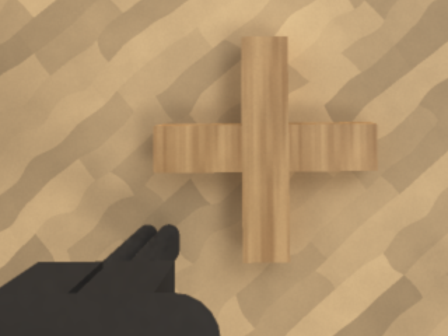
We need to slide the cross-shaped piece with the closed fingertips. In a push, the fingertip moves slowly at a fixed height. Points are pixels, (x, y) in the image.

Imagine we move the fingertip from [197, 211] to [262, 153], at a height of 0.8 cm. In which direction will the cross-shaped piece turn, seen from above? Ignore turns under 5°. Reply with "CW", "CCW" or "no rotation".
no rotation
